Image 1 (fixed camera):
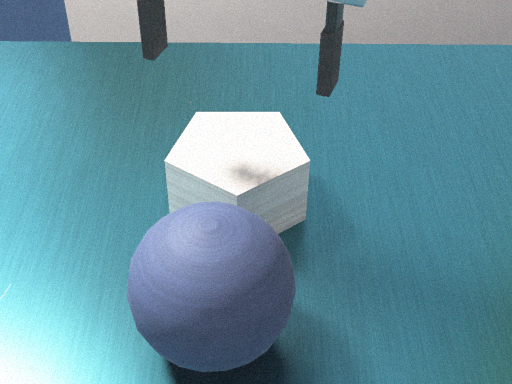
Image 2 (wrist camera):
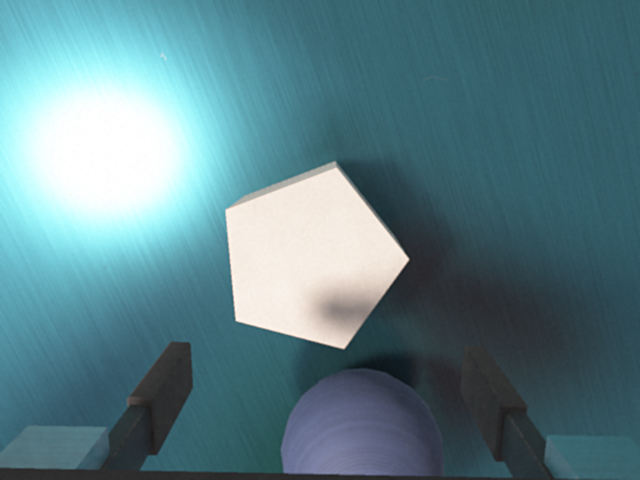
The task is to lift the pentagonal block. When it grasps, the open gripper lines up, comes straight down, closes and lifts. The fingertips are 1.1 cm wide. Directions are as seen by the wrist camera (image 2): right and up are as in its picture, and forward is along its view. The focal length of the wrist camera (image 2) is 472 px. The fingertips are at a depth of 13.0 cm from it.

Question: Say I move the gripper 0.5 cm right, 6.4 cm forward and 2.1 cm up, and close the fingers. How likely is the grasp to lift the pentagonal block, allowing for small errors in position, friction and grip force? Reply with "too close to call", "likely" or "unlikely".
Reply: unlikely

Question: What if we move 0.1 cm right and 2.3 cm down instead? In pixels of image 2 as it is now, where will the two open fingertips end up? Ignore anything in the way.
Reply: (194, 449) and (463, 454)

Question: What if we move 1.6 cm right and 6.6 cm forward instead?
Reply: (272, 322) and (451, 325)

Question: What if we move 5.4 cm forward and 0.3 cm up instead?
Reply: (229, 320) and (419, 323)

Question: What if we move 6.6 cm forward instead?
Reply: (235, 323) and (413, 325)

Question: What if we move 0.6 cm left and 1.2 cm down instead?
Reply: (169, 407) and (437, 411)
